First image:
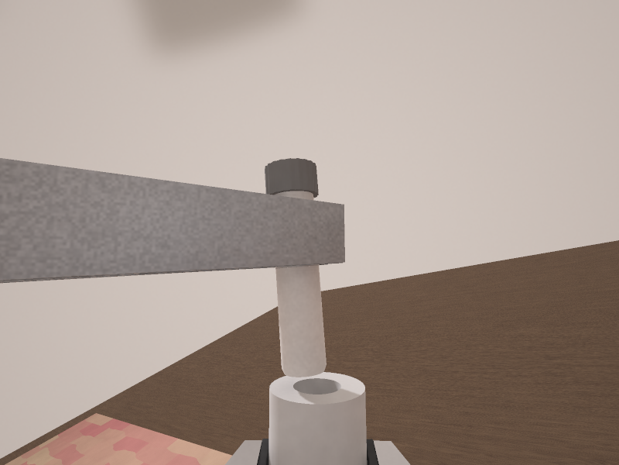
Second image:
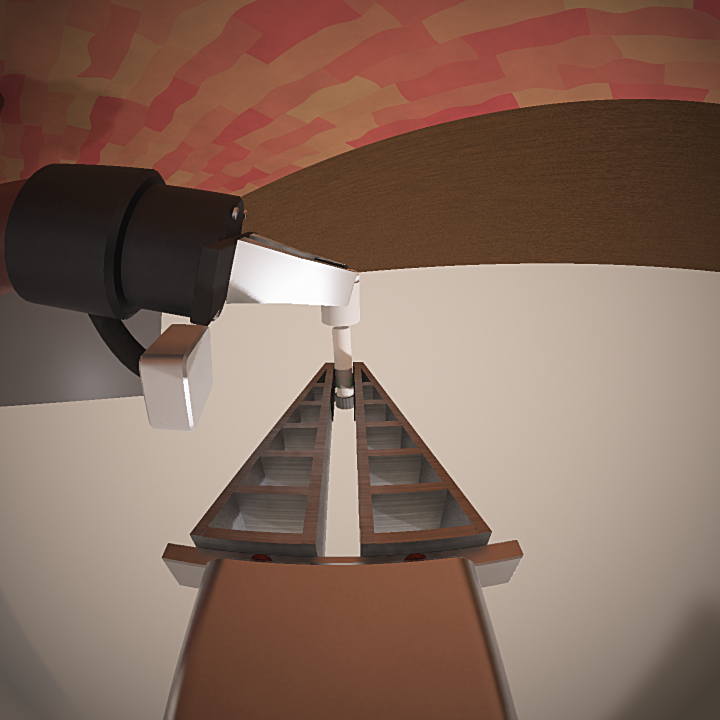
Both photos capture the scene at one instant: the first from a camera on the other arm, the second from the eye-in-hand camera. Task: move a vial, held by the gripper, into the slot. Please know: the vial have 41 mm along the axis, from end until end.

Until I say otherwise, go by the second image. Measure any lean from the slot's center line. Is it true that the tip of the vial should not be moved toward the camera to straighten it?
No
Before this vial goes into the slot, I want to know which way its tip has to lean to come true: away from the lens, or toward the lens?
Toward the lens
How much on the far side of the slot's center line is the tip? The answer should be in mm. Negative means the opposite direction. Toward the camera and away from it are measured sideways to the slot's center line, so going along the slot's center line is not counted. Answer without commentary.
-2.5
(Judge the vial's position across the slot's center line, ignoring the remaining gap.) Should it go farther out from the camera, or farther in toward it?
Farther out from the camera, 2.5 mm.
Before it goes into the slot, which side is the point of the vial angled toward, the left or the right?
It's angled toward the left.
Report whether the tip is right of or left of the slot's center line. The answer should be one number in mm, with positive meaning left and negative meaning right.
0.0
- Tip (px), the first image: x=304, y=371
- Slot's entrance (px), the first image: x=317, y=385
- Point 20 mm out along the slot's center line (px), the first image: x=316, y=282
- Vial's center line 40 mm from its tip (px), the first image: x=290, y=173
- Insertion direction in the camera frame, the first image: [0.00, 0.99, -0.12]
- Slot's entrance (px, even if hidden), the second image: x=340, y=320
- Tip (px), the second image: x=340, y=327
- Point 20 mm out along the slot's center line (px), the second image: x=341, y=358
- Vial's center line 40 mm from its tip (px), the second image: x=345, y=402
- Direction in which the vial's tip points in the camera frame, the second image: [-0.05, -0.94, -0.34]
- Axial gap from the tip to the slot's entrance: 2.8 mm
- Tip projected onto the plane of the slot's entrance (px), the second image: x=340, y=321
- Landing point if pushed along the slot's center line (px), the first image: x=304, y=386
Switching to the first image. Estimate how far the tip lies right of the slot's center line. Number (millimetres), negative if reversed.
-2.5
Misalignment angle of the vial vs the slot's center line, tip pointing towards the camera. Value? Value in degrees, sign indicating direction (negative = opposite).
1
